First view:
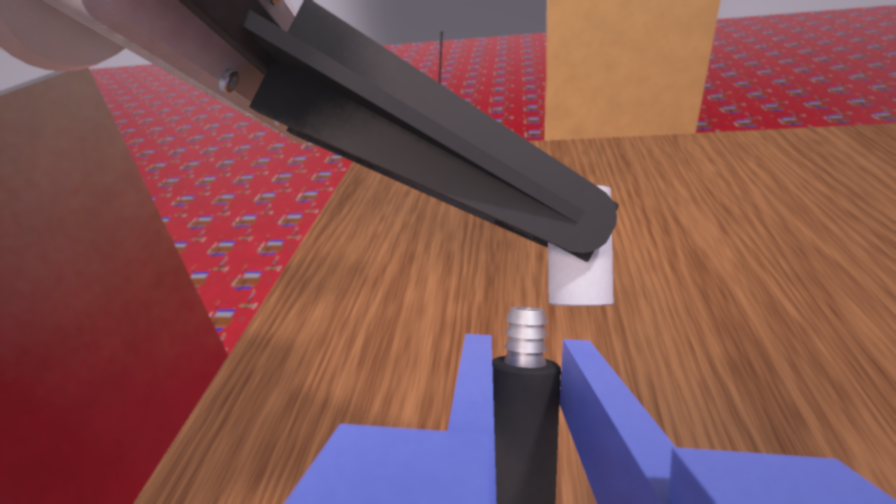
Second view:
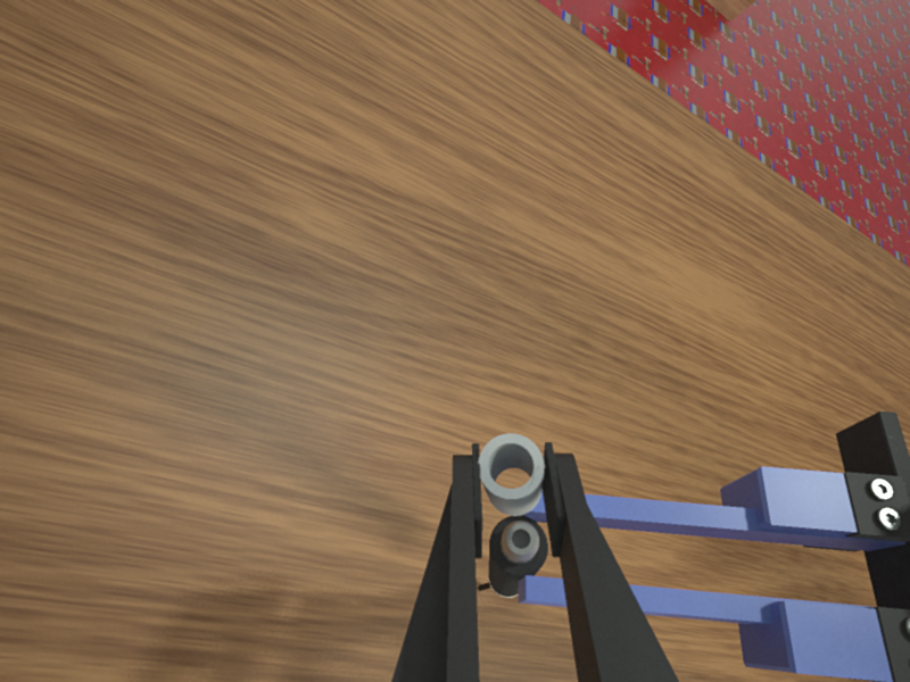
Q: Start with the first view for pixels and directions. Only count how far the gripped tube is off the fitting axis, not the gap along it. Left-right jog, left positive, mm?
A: 12.8 mm
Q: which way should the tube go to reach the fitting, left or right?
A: left
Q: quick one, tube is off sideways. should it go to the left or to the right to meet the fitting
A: to the left
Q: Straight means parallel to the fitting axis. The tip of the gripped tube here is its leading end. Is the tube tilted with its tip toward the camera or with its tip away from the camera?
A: It's tilted 3° with its tip toward the camera.
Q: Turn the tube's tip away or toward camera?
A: away
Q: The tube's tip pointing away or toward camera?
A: toward
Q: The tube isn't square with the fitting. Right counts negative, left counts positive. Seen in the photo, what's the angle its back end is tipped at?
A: 3°
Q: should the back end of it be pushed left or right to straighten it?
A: right
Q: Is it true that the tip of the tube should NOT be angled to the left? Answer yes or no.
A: no
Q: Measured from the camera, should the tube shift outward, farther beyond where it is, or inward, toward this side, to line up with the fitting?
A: Inward
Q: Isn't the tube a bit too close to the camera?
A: No
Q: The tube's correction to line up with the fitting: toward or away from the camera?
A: Toward
